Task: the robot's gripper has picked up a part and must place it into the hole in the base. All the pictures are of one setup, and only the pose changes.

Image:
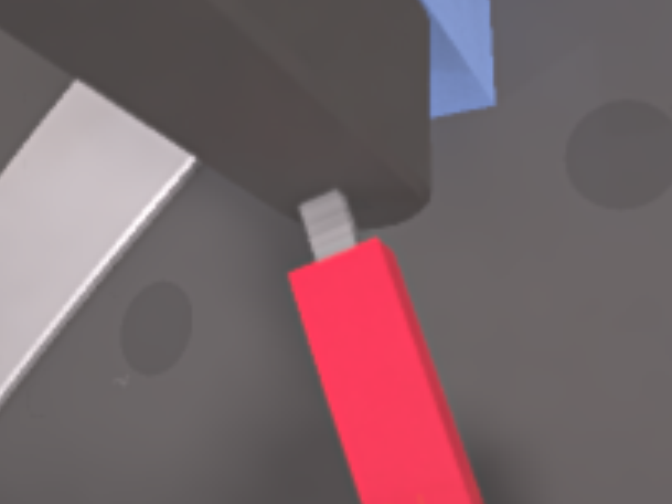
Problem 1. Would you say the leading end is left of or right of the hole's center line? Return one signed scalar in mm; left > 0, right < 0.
2.4
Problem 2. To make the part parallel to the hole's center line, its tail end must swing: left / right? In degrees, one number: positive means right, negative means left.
-19
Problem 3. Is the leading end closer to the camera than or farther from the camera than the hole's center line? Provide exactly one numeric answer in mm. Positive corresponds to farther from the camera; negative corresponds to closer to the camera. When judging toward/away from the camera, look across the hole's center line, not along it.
-3.2

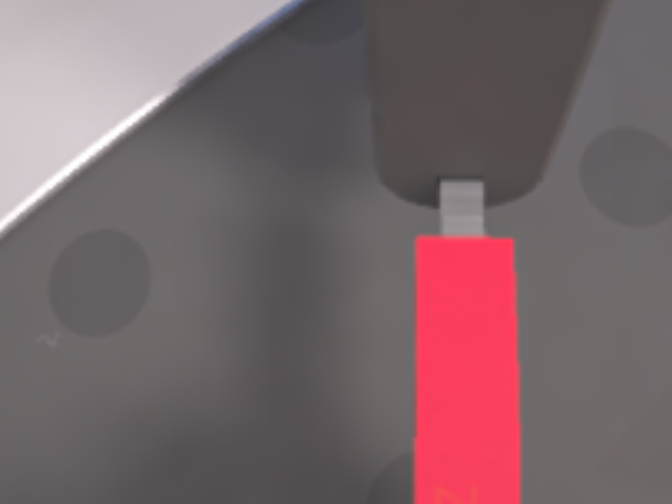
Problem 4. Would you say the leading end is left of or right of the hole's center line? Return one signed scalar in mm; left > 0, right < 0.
-0.1
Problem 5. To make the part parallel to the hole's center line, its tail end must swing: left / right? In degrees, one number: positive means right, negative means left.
0
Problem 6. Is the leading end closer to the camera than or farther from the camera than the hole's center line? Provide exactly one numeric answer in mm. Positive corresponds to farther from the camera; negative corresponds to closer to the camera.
0.0

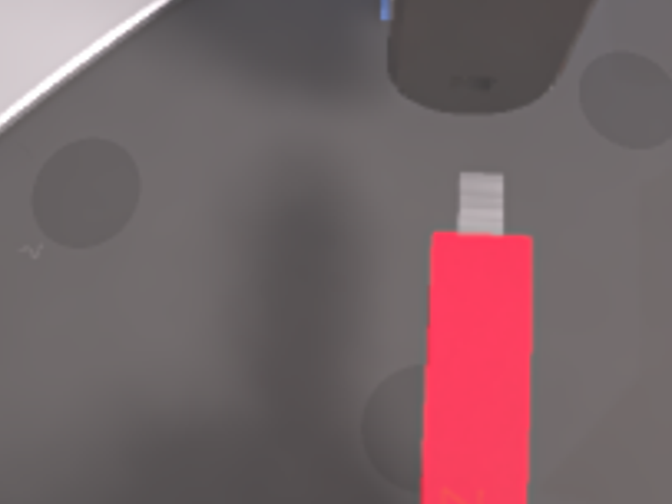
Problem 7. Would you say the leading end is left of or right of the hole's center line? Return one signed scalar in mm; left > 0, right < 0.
-0.5
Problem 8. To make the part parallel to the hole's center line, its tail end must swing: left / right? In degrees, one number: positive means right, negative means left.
2
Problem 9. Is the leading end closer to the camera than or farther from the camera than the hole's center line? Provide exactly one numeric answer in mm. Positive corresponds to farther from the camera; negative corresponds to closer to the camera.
2.5
